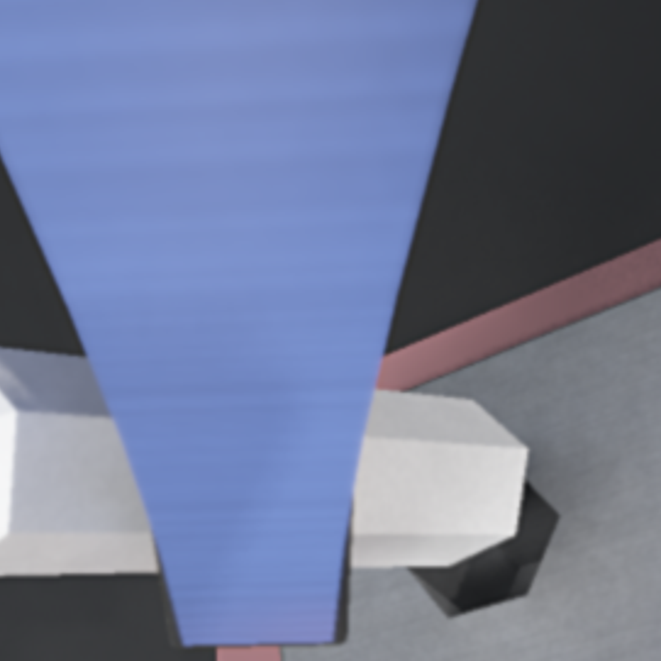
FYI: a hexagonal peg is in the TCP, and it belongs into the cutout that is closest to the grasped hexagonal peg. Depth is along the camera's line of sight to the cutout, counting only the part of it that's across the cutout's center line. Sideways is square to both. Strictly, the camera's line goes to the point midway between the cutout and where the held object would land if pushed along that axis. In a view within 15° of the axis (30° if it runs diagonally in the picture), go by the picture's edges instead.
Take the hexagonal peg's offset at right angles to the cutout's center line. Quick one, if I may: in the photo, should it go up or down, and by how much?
Down, 3.8 mm
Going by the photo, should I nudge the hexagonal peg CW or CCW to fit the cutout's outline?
Nudge it 2° CW.
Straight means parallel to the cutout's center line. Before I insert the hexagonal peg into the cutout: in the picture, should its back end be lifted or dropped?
Lifted
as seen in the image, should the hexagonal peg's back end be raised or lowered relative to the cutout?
it should be raised.
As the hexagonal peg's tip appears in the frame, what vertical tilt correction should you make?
Tip tilted down
